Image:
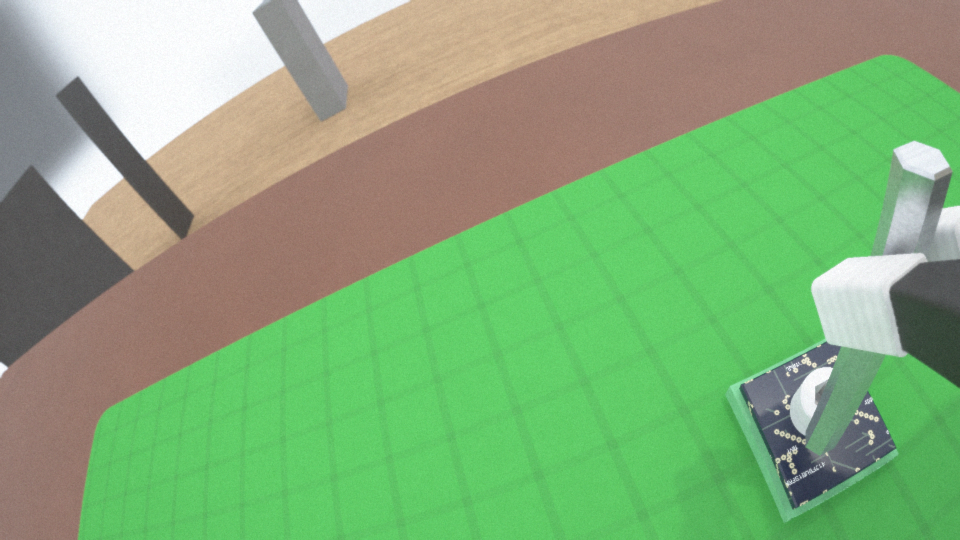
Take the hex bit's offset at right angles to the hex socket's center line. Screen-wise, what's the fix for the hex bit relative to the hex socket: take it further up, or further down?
Take it further up on the screen.
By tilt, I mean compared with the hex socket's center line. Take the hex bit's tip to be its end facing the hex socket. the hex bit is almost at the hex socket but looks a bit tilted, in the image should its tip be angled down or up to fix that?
its tip should be angled up.
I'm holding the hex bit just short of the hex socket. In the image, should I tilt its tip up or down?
Up
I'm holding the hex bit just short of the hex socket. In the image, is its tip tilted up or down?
Down
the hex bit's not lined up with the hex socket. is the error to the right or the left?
to the left
